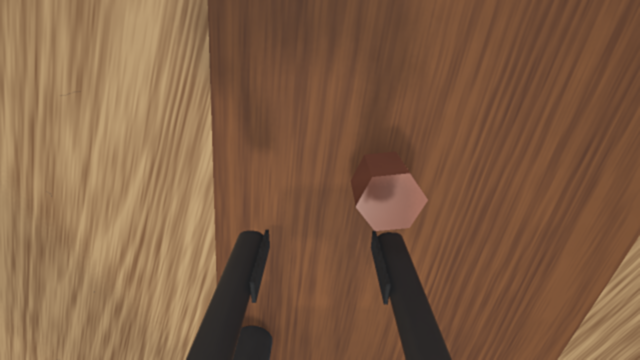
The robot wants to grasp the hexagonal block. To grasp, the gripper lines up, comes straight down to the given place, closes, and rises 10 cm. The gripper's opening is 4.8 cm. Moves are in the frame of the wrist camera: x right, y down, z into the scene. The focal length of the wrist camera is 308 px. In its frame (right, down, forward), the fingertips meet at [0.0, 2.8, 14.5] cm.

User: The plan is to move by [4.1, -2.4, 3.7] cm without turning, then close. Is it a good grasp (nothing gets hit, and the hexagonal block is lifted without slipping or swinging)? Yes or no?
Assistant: Yes
